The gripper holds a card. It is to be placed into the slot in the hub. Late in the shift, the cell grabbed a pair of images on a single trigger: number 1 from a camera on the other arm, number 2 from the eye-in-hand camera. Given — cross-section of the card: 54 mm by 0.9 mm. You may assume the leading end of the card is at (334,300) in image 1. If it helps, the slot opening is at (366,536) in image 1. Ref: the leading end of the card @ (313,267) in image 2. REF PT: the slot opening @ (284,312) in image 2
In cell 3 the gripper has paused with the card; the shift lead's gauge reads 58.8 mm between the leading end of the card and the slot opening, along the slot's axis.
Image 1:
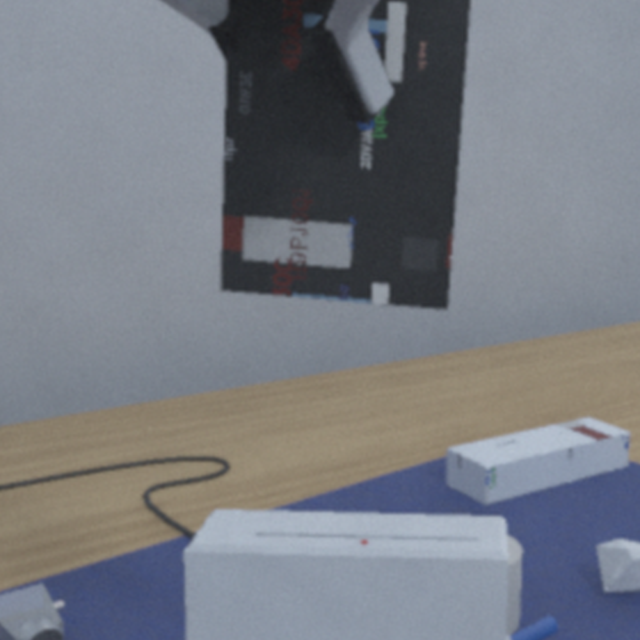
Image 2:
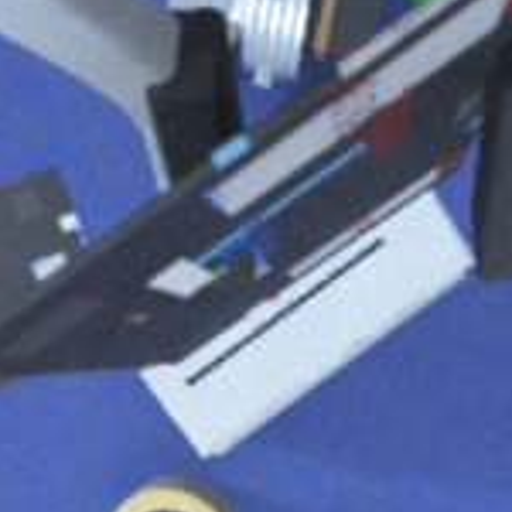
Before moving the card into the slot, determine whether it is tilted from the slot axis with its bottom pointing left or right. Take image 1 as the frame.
Left

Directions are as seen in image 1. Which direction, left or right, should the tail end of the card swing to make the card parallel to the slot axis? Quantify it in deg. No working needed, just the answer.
3° left

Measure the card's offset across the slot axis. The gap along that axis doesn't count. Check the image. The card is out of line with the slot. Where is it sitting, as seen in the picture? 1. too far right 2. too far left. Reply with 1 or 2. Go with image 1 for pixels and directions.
2

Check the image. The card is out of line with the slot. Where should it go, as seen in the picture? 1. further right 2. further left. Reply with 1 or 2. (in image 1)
1

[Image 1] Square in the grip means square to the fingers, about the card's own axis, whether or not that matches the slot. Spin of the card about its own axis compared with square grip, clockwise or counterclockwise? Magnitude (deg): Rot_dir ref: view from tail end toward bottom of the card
32° counterclockwise

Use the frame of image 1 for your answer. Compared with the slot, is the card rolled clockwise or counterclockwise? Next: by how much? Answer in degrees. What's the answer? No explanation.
2° clockwise

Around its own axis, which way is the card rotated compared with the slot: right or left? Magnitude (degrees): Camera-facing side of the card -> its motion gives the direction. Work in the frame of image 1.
2° left

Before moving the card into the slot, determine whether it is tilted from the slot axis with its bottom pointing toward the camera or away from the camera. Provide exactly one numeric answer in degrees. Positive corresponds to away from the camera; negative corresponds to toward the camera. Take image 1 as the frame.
2

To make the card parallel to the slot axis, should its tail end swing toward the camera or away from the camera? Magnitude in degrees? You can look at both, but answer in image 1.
2° away
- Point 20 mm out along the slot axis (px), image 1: (366,458)
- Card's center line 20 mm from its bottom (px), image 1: (338,216)
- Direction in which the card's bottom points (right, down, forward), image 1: [-0.08, 0.98, 0.20]
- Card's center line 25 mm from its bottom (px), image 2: (302,250)
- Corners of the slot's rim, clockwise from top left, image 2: (186,379), (379,237), (384,244), (191,386)
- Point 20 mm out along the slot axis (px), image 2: (281,308)
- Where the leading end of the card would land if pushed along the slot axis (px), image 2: (313,291)
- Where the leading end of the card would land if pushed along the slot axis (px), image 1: (333,535)

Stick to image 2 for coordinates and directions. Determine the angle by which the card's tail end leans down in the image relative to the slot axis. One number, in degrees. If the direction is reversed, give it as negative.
0
